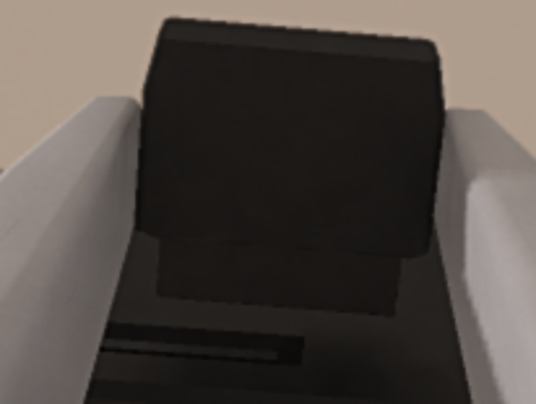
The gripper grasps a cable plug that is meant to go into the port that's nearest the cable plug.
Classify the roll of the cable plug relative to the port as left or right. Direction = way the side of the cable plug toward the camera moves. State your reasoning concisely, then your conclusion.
Across its leading end, its midline runs from (158, 285) to (393, 305)
Matched to the port, that would run from (159, 281) to (393, 309)
So it's rolled about 4° right
Answer: right

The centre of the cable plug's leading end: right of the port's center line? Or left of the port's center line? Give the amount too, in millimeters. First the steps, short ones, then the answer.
Leading end at (275, 295), port at (181, 342)
Gap along the axis ≈ 3.8 mm
Pushed straight in, it lands at (274, 327)
Its miss has a component of 93.0 px right
Scale that way ≈ 9.17 px/mm
Offset = 93.0 / 9.17 = 10.1 mm
Answer: right, 10.1 mm

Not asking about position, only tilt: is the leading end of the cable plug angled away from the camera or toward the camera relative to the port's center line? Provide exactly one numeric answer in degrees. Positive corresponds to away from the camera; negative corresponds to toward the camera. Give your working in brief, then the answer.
Leading end at (275, 295)
20 mm back along its center line: (291, 124)
If it were straight, that would be at (281, 124)
The difference has a component of 0.4 px toward the camera
At about 3.76 px/mm, that's 0.4 / 3.76 = 0.1 mm
Its rear end leans asin(0.1 / 20) = 0° that way
Answer: 0

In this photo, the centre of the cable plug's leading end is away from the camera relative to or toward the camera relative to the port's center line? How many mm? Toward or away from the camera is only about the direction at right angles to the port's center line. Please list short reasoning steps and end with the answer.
Leading end at (275, 295), port at (181, 342)
Gap along the axis ≈ 3.8 mm
Pushed straight in, it lands at (274, 327)
Its miss has a component of 15.2 px away from the camera
Scale that way ≈ 5.35 px/mm
Offset = 15.2 / 5.35 = 2.8 mm
Answer: away, 2.8 mm

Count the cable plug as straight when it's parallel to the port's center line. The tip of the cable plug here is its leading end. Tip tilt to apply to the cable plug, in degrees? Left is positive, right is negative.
-3°

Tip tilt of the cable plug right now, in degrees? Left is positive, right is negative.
+3°

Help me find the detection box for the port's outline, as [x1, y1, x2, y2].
[53, 318, 305, 366]

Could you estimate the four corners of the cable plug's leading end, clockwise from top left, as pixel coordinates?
(161, 273), (391, 292), (395, 318), (155, 298)

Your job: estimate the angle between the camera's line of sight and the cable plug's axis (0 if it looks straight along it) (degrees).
59 degrees
